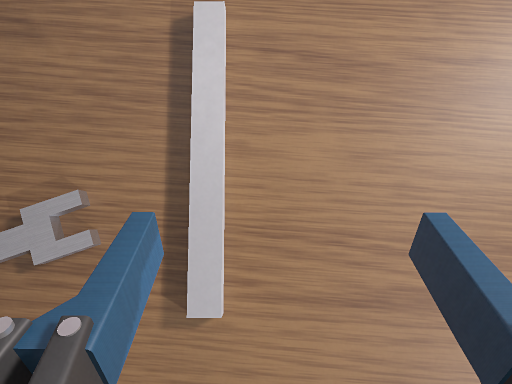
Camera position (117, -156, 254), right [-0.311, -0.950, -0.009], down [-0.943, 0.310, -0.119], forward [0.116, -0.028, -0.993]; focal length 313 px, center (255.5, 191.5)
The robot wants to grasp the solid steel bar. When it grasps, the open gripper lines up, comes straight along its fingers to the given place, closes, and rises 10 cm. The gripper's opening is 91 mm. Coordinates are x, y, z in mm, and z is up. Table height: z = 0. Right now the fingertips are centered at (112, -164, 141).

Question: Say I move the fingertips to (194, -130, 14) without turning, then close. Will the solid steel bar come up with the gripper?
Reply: Yes.

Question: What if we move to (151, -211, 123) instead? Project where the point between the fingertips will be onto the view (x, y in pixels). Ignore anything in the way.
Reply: (357, 113)

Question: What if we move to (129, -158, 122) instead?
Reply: (254, 199)

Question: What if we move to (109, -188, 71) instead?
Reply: (316, 224)

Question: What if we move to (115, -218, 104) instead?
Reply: (383, 191)

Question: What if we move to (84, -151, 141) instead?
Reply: (276, 326)

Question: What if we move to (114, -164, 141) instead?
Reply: (285, 230)

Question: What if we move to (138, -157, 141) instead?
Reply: (245, 173)

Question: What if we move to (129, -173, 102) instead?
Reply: (285, 194)
